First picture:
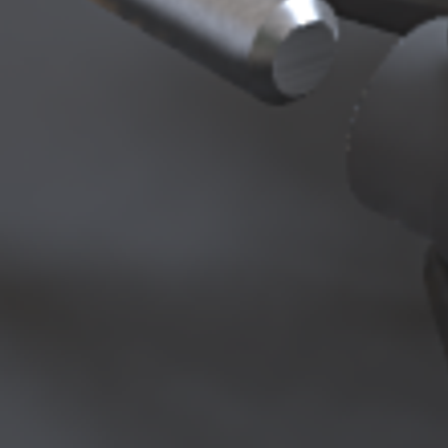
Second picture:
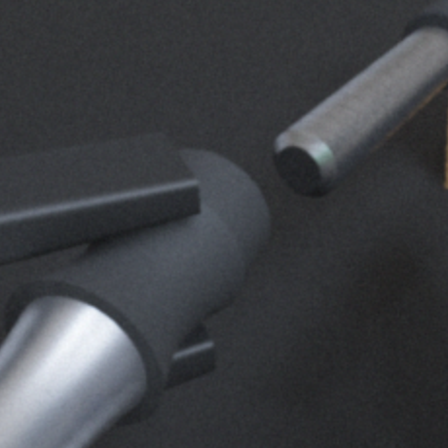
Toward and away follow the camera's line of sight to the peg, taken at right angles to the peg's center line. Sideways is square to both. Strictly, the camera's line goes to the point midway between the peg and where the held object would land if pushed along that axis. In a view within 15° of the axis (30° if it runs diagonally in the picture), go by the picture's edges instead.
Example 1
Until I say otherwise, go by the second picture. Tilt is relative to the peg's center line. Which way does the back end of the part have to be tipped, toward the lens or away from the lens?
Away from the lens

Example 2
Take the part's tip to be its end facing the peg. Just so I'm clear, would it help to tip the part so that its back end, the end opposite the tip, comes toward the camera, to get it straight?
No

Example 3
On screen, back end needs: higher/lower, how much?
Higher, 8°

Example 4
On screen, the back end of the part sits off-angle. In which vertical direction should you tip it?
Up

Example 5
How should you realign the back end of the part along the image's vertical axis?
Tilt it up

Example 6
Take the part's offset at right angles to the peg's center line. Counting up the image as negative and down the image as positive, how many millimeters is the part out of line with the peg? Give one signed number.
-4.3 mm

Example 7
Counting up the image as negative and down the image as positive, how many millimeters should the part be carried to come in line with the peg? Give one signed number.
+4.3 mm
